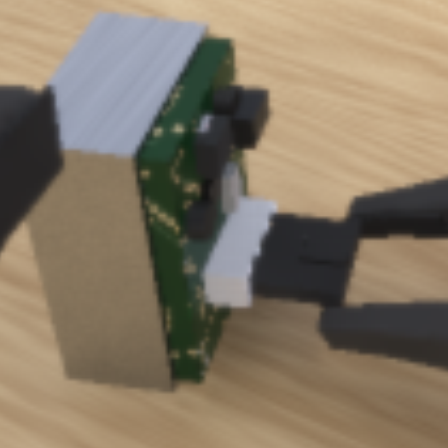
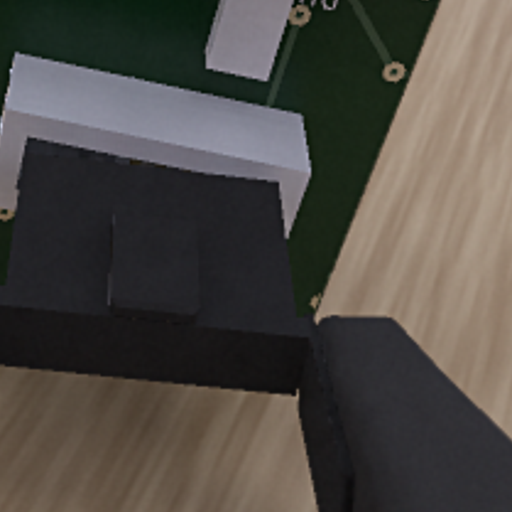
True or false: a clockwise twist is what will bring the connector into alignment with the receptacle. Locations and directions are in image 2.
True
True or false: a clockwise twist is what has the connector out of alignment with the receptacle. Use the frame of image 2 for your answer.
False
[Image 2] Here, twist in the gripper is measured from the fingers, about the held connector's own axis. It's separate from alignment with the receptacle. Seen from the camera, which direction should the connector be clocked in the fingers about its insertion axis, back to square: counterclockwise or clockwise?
counterclockwise
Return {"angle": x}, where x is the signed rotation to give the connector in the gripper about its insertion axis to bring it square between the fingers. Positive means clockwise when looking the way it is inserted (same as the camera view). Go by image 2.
{"angle": -7}
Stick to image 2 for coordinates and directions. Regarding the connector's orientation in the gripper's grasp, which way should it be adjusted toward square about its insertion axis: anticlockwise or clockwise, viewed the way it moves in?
Anticlockwise
